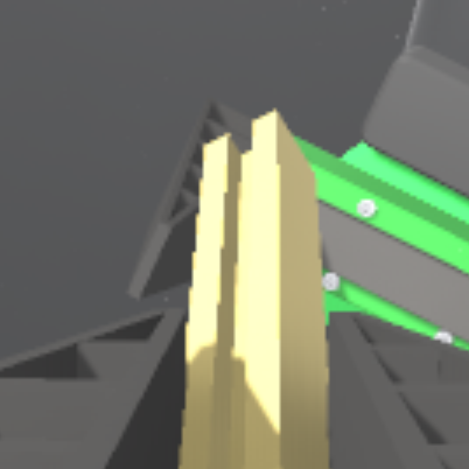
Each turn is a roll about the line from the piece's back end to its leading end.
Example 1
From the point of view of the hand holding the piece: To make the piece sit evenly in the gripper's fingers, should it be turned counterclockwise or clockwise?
Clockwise
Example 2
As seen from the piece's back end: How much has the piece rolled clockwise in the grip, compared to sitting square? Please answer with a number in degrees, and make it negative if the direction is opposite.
-30
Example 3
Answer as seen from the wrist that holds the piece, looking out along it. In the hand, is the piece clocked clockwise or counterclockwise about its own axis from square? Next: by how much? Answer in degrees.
30° counterclockwise
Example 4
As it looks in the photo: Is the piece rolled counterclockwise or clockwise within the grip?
Counterclockwise
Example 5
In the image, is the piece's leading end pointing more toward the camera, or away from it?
Away
